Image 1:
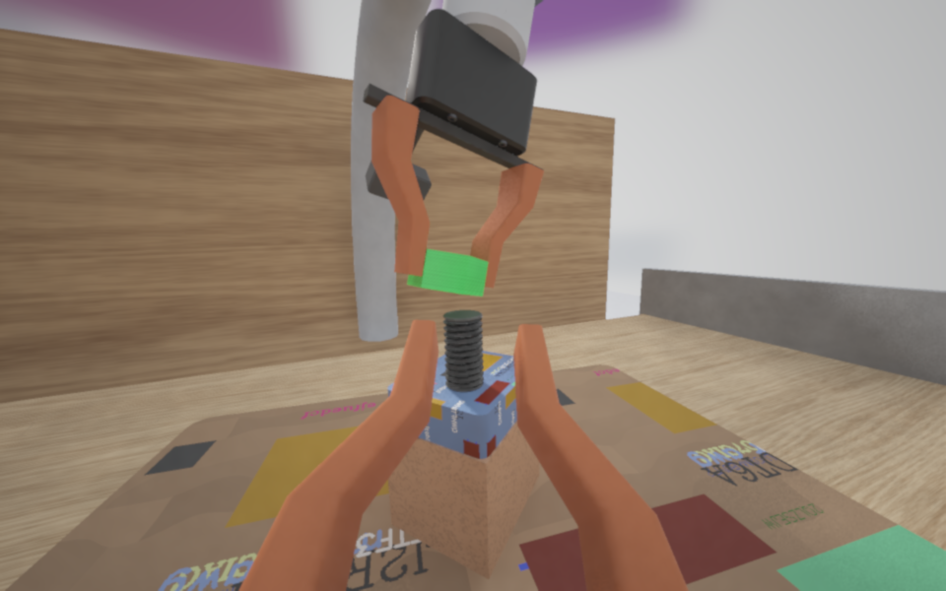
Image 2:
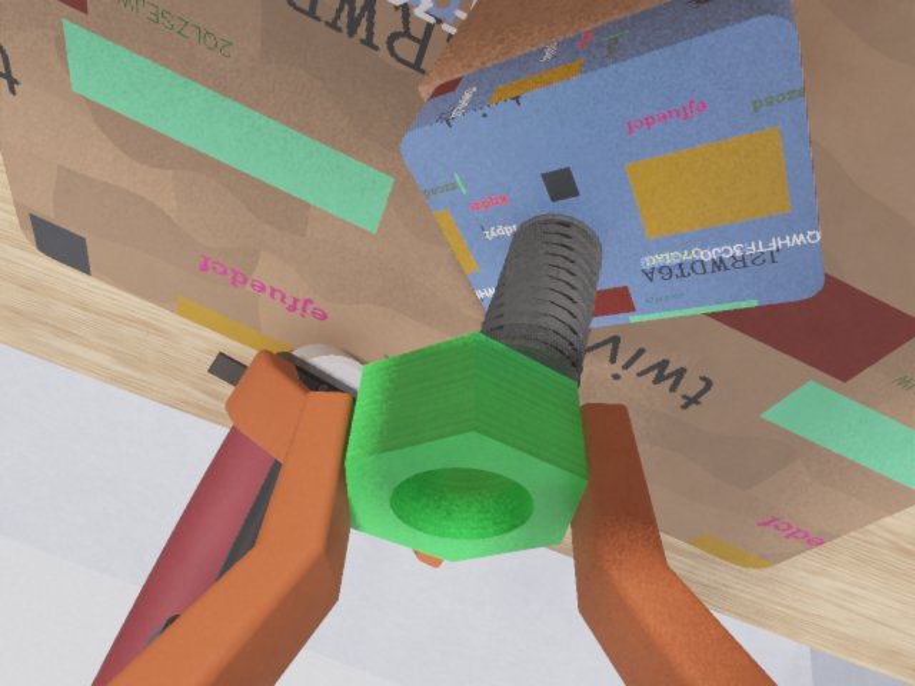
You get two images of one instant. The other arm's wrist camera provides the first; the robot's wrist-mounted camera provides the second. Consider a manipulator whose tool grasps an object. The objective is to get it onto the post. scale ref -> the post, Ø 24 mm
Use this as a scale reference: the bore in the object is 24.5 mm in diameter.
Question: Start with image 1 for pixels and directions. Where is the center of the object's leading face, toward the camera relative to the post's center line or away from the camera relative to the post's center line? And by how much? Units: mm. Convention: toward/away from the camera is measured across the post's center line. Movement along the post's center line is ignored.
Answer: 0.1 mm toward
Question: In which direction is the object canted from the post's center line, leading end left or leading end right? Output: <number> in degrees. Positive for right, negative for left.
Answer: -11
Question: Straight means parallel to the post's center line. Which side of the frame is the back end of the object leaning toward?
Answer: Right
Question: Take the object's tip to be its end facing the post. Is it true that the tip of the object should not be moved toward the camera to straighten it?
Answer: Yes
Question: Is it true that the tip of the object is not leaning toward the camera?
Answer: No
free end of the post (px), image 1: (462, 313)
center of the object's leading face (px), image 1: (444, 290)
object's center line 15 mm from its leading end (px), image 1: (449, 265)
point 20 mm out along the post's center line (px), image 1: (461, 280)
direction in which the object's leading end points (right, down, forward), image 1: [-0.16, 0.99, 0.03]
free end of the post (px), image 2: (521, 380)
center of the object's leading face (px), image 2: (465, 410)
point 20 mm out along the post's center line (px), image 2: (500, 459)
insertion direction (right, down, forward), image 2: [0.27, -0.71, 0.65]
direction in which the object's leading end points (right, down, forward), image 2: [0.04, -0.73, 0.68]
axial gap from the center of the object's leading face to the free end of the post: 14.1 mm
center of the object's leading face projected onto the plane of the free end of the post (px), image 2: (483, 356)
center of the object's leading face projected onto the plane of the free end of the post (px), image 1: (445, 314)
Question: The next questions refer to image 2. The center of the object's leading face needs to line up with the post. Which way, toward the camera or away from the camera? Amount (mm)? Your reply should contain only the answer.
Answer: 3.8 mm away
